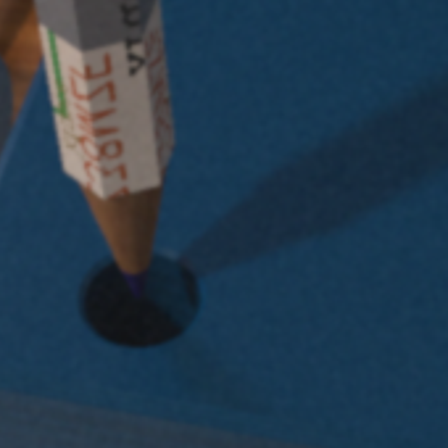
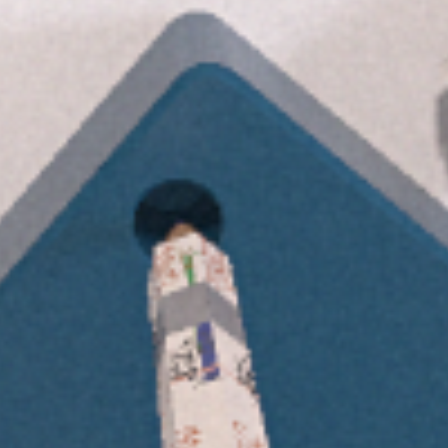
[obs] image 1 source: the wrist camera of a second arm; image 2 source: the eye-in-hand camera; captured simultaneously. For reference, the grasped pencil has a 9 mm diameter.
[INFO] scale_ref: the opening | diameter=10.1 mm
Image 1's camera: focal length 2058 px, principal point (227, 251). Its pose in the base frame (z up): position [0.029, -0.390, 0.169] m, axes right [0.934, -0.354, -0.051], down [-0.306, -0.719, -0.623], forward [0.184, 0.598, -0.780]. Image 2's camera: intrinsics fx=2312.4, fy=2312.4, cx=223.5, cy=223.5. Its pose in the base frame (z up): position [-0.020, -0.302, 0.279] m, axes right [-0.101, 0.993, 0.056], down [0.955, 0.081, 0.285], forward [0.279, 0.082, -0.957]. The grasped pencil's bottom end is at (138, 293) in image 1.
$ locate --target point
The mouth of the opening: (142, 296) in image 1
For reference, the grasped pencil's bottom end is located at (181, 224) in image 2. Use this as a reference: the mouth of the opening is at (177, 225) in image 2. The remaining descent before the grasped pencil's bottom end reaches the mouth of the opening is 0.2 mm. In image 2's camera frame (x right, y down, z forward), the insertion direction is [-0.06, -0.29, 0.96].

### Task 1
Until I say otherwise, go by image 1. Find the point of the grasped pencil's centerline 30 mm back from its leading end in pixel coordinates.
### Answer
(103, 44)
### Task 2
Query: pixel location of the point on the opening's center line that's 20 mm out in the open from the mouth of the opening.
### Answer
(120, 139)
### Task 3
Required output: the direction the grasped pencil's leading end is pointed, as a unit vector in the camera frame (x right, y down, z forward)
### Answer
[0.05, 0.63, 0.78]
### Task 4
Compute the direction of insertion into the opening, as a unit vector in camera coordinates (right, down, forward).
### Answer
[0.05, 0.62, 0.78]
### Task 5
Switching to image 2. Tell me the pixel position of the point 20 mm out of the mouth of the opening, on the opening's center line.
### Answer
(185, 280)
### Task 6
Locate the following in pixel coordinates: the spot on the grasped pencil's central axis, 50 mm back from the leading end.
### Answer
(204, 381)
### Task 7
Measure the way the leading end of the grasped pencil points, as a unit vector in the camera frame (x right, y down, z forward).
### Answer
[-0.06, -0.29, 0.96]
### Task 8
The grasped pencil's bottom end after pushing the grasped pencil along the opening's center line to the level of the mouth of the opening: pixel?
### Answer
(180, 224)
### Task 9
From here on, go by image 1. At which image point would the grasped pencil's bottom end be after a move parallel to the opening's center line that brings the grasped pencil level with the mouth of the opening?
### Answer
(139, 294)
